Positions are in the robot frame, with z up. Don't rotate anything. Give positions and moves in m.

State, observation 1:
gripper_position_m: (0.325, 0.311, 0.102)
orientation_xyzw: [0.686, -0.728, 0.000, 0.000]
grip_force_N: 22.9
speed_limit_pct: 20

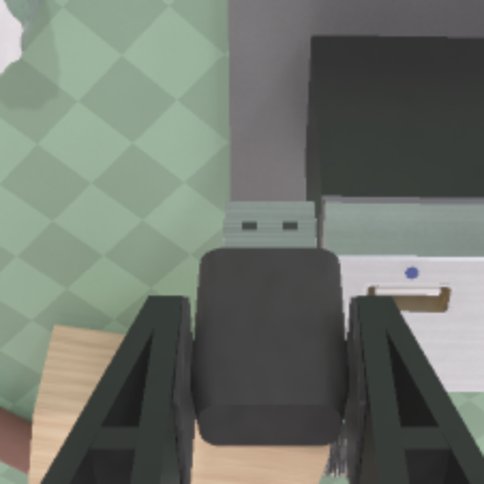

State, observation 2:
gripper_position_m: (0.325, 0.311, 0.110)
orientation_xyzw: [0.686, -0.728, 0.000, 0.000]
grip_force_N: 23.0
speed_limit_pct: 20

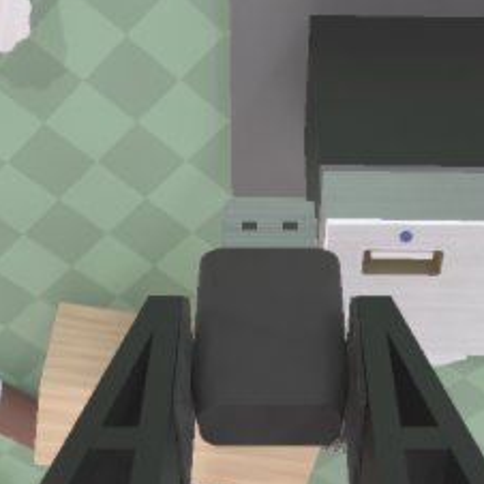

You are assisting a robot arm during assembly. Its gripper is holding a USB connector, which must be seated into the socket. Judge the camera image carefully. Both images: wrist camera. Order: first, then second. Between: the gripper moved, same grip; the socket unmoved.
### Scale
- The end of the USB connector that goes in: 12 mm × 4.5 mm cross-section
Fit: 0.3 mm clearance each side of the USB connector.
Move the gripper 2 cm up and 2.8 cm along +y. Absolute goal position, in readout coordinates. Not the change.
(0.325, 0.339, 0.130)
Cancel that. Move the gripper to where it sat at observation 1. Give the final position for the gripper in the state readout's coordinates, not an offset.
(0.325, 0.311, 0.102)
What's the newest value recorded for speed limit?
20%
